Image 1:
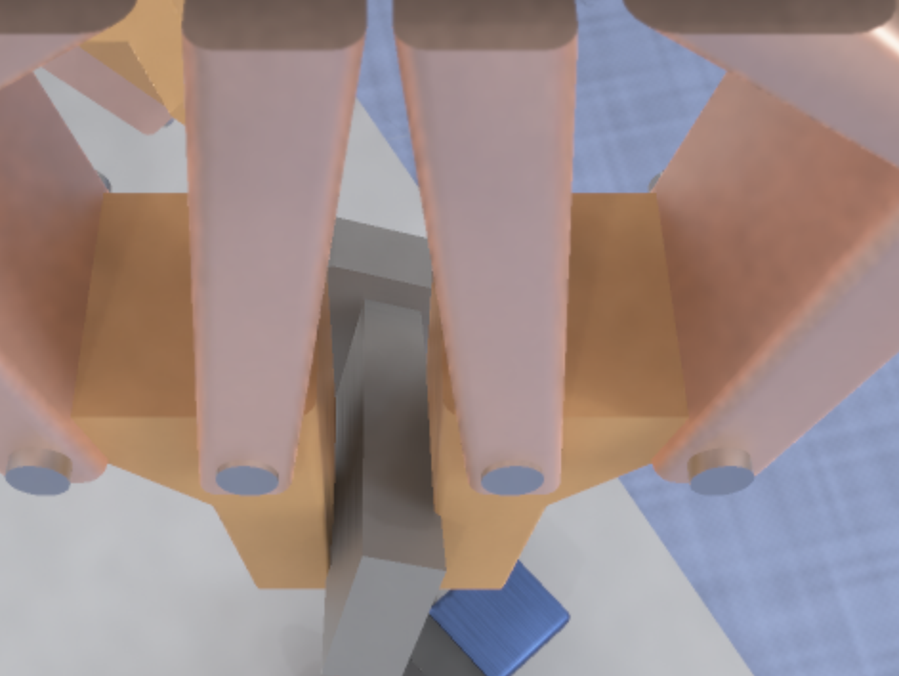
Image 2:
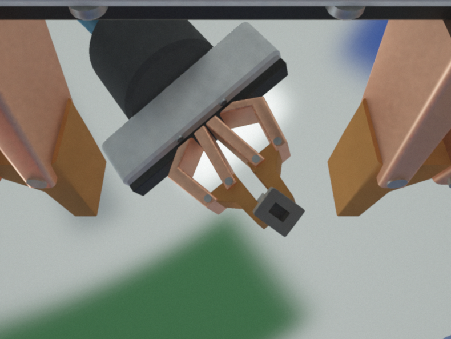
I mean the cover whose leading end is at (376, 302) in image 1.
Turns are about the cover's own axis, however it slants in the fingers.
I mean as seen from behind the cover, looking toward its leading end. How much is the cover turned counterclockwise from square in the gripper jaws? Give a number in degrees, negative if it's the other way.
-14.6
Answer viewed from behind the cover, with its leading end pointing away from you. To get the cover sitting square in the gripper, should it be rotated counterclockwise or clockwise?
Counterclockwise
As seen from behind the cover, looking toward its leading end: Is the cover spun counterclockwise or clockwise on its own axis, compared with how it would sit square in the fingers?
Clockwise
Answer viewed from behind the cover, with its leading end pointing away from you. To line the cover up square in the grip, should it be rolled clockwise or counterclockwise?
Counterclockwise
